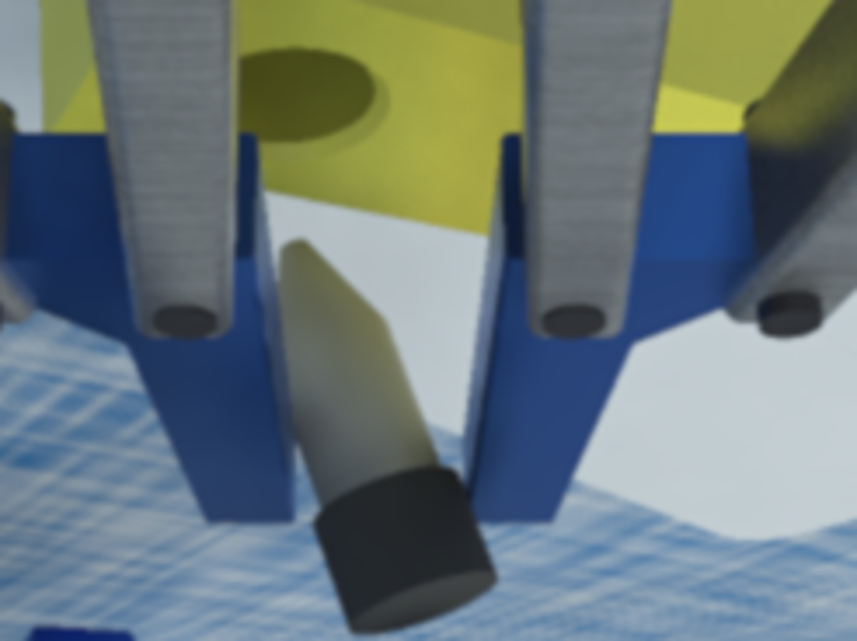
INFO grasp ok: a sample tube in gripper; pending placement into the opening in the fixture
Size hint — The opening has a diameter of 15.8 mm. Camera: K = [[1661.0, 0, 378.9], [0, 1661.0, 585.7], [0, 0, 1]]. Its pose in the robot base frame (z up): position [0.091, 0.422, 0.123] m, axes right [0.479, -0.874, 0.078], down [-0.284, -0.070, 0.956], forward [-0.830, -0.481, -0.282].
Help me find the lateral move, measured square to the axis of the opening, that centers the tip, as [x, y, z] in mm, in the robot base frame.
[19.2, 9.5, 0.0]
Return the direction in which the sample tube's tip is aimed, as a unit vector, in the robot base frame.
[-0.11, 0.23, -0.97]
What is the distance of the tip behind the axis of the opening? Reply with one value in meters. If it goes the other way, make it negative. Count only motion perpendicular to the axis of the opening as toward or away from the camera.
0.021
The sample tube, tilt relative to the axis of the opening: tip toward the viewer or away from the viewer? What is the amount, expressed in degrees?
toward, 1°
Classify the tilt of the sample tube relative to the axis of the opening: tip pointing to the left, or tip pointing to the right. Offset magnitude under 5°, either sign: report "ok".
left
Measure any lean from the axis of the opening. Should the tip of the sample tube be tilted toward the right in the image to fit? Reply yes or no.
yes
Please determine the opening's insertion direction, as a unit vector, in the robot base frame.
[0.00, 0.00, -1.00]
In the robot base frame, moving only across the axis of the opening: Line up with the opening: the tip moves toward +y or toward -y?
+y
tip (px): [293, 247]
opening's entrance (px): [289, 108]
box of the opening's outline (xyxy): [201, 56, 376, 154]
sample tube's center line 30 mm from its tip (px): [390, 511]
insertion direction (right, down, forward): [-0.08, -0.96, 0.28]
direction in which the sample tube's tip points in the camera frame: [-0.33, -0.91, 0.25]
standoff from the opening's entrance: 0.002 m
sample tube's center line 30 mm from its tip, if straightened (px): [313, 525]
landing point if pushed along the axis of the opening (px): [291, 225]
